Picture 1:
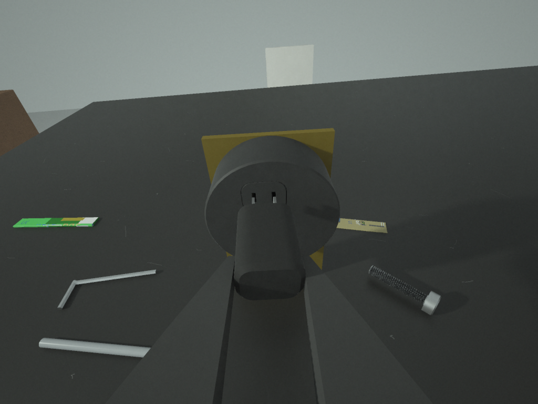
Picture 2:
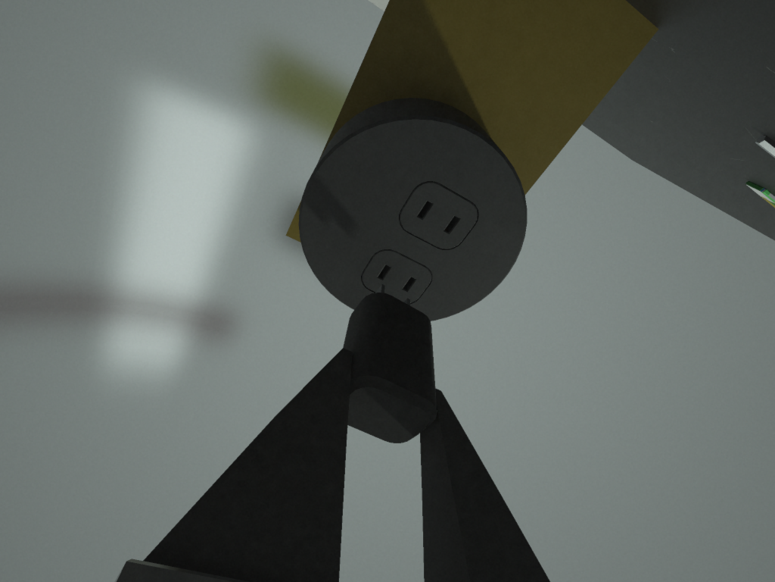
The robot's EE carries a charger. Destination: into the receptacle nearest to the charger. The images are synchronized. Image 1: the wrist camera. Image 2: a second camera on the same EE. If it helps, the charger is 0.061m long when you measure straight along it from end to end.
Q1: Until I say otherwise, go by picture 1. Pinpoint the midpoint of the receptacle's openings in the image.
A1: (264, 197)
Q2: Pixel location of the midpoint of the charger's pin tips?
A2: (263, 201)
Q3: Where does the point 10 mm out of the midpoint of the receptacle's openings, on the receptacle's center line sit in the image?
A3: (264, 206)
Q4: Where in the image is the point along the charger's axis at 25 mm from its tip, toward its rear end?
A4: (266, 228)
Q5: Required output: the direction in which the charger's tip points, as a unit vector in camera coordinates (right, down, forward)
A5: [-0.06, -0.58, 0.81]
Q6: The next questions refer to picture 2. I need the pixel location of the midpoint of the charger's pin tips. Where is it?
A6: (392, 296)
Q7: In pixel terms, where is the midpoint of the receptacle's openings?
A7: (396, 278)
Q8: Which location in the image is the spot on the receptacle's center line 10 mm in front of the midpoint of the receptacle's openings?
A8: (396, 291)
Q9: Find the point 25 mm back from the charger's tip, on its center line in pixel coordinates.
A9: (389, 335)
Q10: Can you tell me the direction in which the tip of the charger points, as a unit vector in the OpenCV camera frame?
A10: [0.06, -0.57, 0.82]
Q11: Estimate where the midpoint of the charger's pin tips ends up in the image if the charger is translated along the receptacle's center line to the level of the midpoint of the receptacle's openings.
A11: (392, 284)
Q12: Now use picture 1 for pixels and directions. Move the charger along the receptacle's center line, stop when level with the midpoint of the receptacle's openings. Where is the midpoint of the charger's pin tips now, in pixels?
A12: (263, 192)
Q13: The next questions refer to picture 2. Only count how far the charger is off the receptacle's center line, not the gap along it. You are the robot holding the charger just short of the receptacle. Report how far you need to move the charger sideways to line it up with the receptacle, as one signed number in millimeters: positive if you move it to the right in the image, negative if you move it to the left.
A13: +1.9 mm
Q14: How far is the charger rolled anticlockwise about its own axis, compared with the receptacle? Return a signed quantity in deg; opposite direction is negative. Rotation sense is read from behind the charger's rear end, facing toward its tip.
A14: -3
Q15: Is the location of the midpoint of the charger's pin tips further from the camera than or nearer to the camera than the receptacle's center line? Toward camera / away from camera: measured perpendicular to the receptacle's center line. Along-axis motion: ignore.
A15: Further
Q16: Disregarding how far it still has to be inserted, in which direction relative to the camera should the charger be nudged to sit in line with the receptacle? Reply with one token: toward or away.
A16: toward
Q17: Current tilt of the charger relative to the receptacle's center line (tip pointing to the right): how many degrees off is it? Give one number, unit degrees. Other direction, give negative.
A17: 2
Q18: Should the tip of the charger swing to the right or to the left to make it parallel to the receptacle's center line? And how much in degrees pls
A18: 2 degrees left
